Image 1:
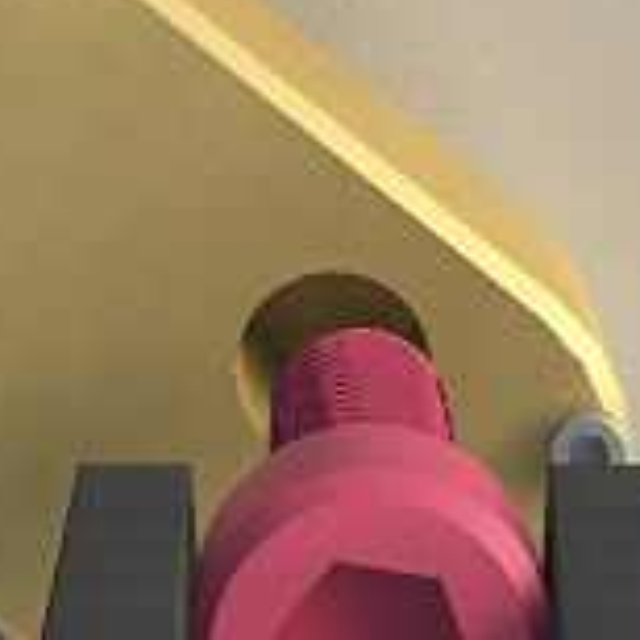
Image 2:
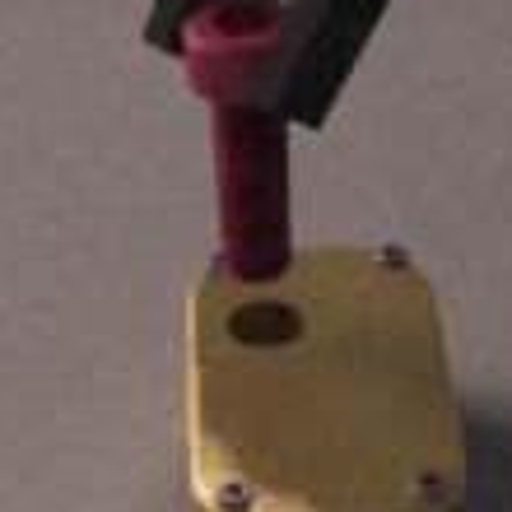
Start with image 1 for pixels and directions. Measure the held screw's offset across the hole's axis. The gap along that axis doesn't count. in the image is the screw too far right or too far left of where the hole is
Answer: too far right
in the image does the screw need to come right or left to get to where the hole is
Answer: left
